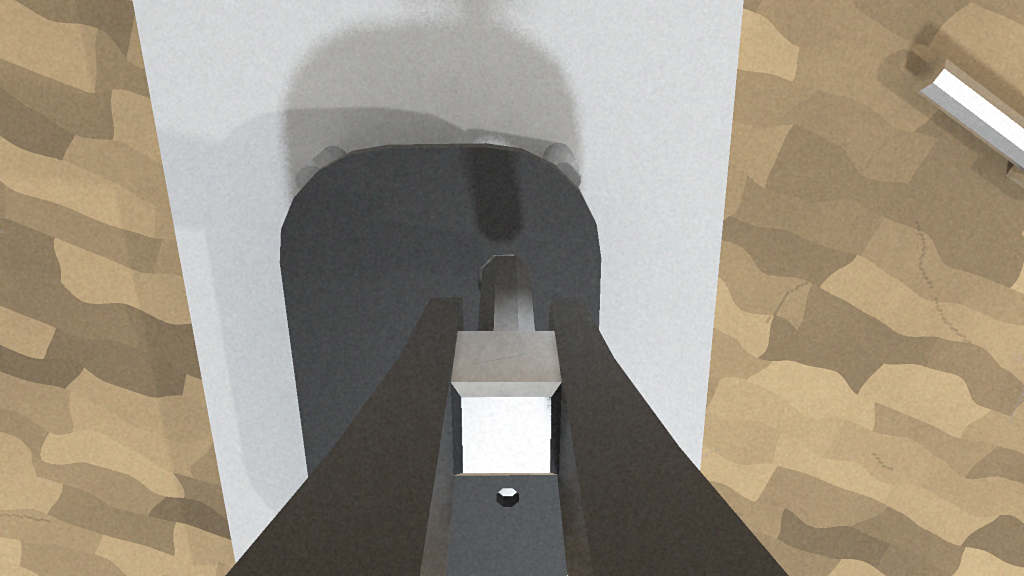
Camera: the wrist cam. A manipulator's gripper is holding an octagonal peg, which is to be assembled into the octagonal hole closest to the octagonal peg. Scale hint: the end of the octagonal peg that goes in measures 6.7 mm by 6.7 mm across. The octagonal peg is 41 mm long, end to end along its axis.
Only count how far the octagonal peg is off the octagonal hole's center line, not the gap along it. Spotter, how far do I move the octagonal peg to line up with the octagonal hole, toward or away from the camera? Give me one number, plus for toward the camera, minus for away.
-3 mm
